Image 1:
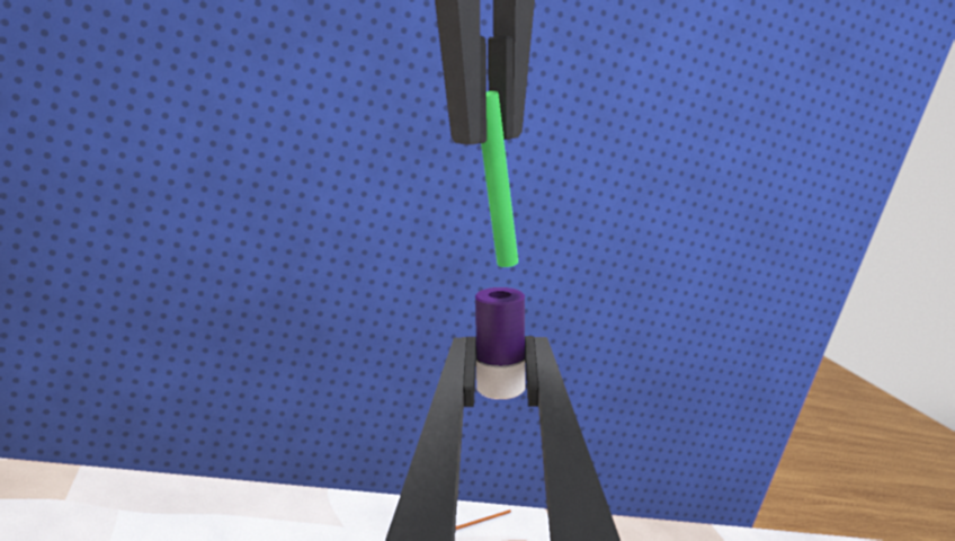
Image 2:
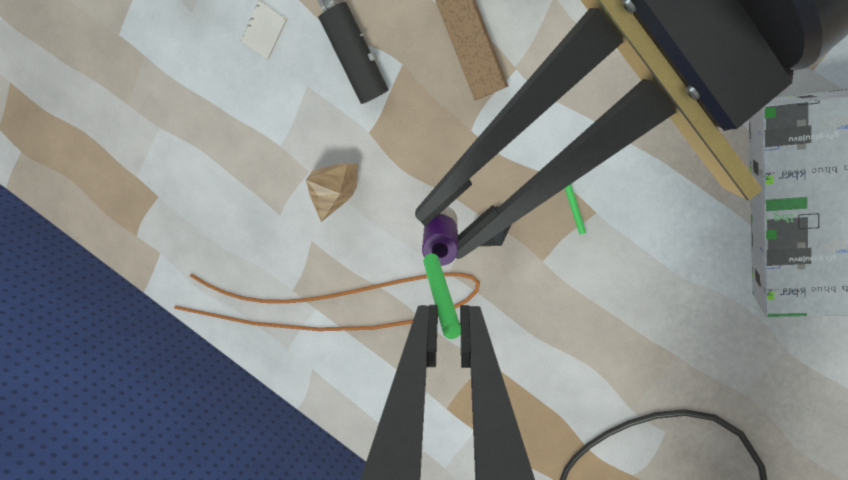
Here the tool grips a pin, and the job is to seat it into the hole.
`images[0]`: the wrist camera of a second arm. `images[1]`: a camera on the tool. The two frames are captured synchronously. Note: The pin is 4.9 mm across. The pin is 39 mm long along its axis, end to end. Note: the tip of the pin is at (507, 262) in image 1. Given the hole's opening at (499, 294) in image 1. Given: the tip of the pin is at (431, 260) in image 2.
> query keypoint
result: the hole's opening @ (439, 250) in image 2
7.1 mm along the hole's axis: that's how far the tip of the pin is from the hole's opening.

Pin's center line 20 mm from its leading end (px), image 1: (497, 179)
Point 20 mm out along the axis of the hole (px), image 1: (499, 209)
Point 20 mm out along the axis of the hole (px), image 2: (438, 282)
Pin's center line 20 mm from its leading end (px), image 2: (441, 293)
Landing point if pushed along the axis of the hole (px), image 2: (431, 250)
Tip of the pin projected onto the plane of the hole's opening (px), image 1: (507, 291)
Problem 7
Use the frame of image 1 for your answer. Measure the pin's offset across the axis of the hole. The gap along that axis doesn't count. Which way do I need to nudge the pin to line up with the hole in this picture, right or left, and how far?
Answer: Left, 1.8 mm
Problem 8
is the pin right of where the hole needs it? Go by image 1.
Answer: yes
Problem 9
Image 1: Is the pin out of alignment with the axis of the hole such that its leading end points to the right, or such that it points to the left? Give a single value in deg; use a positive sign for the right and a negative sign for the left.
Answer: 6.3
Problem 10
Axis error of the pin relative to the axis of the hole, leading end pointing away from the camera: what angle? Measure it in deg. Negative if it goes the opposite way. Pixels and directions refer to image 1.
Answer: 7.4
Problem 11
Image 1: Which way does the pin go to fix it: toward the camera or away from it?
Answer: Toward the camera, 1.9 mm.
